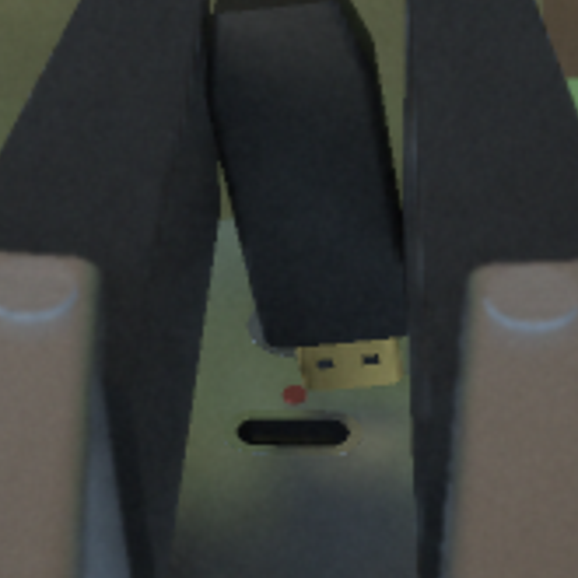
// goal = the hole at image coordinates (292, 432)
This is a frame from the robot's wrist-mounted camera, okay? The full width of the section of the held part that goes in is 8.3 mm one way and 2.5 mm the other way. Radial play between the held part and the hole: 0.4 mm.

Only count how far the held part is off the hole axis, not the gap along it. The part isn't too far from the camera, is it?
Yes, it is.
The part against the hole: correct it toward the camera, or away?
toward the camera
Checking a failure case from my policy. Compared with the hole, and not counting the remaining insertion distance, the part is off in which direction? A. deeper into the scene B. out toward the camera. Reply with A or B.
A
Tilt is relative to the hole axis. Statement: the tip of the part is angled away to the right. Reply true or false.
true
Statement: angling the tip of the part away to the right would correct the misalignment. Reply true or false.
false
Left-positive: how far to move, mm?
5.0 mm
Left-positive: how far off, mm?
-5.0 mm
